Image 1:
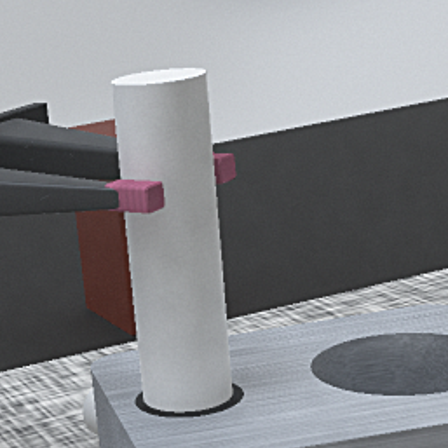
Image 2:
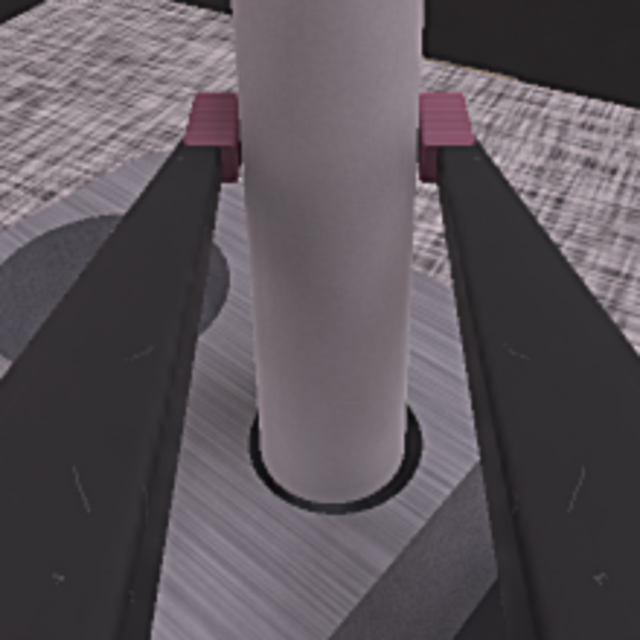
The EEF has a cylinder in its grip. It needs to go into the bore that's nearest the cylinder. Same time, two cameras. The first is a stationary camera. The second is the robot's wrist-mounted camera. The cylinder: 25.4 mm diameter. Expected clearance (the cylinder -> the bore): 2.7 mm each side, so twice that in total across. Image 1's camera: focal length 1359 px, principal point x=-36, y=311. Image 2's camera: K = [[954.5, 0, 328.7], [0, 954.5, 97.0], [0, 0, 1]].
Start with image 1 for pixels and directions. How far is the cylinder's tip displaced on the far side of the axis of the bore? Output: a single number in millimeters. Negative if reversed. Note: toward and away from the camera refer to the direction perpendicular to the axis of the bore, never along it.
0.9
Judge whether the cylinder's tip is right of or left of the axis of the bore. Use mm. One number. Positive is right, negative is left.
-0.3
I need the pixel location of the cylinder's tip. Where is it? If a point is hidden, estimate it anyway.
x=187, y=395
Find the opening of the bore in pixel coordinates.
x=189, y=397
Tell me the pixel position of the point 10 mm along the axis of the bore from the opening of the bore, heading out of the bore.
x=185, y=364
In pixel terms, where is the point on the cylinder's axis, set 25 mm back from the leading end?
x=180, y=312
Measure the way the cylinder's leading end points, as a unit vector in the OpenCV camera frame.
[0.13, 0.95, 0.28]
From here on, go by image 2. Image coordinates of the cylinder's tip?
x=332, y=441
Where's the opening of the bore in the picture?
x=335, y=438
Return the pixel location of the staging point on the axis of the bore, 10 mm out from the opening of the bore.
x=335, y=398
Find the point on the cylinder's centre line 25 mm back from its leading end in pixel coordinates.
x=331, y=336
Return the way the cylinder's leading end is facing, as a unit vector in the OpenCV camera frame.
[0.01, 0.87, 0.50]
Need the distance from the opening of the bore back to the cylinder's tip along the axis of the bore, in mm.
0.2
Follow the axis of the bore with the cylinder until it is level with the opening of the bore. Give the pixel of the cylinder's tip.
x=332, y=442
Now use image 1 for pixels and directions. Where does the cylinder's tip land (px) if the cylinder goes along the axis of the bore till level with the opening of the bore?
x=187, y=396
